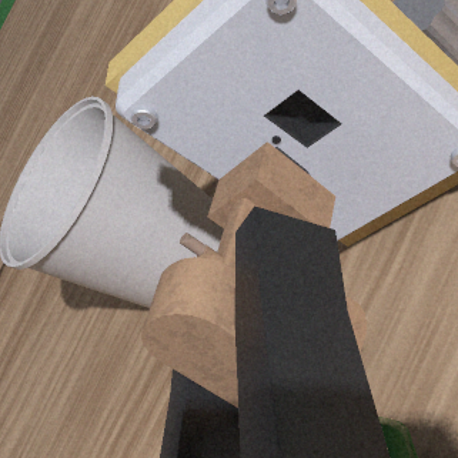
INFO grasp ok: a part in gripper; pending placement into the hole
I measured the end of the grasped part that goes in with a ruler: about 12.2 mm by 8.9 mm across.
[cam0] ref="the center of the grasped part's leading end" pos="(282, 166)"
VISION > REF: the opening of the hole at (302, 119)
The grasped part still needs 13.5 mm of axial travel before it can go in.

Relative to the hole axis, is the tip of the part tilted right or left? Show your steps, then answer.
Tip at (282, 166)
30 mm back along its center line: (254, 280)
If it were straight, that would be at (282, 290)
The difference has a component of 28.2 px left
At about 5.64 px/mm, that's 28.2 / 5.64 = 5.0 mm
Its rear end leans asin(5.0 / 30) = 10° that way, so its tip points right
Final answer: Right
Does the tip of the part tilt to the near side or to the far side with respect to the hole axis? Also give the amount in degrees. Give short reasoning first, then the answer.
If it were straight, the part would be seen about 47° from end-on
It's seen about 43° from end-on
Its rear end leans 47 - 43 = 4° to the near side, so its tip points to the far side
Final answer: 4° to the far side
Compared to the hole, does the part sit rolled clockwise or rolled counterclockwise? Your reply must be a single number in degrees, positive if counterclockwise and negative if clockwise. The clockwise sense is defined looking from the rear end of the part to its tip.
4
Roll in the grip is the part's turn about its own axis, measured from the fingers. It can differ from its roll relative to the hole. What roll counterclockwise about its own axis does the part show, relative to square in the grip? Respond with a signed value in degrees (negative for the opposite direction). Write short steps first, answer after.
Across its tip, its midline runs from (267, 154) to (297, 177)
Square in the fingers, that would run from (264, 157) to (300, 175)
So it's rolled about 15° clockwise
Final answer: -15
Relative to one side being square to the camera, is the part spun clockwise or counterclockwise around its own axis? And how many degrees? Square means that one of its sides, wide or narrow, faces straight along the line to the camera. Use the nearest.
31° clockwise
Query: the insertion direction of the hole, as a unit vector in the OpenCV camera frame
[0.02, -0.83, 0.55]
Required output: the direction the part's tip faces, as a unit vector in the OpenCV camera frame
[0.19, -0.78, 0.60]
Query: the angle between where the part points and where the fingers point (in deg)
12
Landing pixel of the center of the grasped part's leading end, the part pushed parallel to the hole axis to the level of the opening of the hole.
(282, 117)
